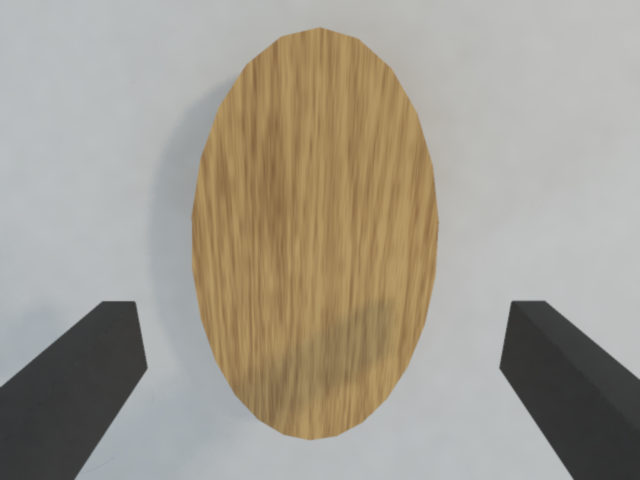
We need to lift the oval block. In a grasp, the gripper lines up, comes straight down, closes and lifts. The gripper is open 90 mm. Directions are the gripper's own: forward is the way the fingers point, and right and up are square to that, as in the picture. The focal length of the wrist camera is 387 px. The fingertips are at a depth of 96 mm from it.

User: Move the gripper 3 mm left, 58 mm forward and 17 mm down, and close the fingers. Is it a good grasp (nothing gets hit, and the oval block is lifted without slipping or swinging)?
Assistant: Yes.

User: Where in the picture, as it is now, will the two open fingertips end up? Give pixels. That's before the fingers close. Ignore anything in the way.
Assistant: [204, 289] and [426, 289]

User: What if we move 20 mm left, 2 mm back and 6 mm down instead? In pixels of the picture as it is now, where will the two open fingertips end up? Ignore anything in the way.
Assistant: [62, 359] and [423, 359]

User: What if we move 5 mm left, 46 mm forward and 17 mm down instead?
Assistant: [190, 305] and [430, 304]

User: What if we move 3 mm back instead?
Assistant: [137, 342] and [509, 342]

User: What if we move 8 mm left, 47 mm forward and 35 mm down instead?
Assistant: [187, 345] and [416, 345]
